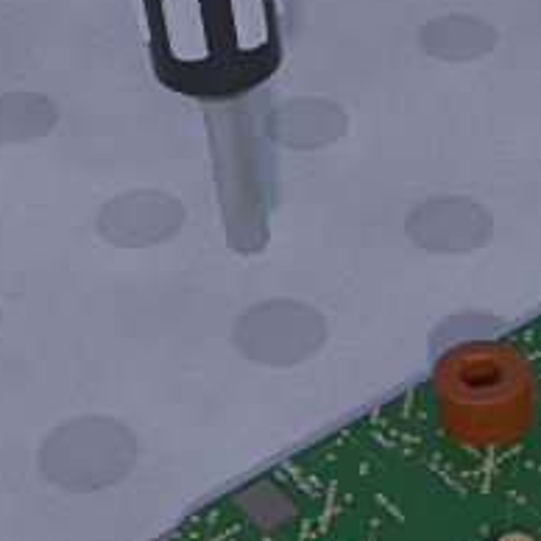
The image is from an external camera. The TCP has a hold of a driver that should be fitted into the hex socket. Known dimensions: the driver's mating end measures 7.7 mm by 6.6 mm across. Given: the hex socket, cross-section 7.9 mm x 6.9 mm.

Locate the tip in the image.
x=249, y=244
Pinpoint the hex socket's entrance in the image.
x=480, y=370
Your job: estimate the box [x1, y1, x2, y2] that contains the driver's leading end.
[231, 233, 267, 255]
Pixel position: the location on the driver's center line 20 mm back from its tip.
x=232, y=148
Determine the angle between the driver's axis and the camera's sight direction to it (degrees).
53°
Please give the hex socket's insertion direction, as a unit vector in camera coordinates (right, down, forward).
[0.06, 0.68, 0.73]
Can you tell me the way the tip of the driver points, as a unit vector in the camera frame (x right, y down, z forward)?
[0.06, 0.68, 0.73]
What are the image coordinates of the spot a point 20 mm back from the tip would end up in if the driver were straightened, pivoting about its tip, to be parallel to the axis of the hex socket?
x=232, y=148
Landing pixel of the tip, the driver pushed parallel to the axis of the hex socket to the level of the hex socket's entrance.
x=259, y=303
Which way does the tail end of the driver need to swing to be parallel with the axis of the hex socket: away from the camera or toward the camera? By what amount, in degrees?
0°
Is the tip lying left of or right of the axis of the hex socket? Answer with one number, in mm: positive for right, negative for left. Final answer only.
-37
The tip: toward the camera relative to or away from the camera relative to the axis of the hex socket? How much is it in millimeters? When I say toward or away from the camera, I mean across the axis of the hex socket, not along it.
Away, 24 mm
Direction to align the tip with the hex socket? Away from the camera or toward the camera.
Toward
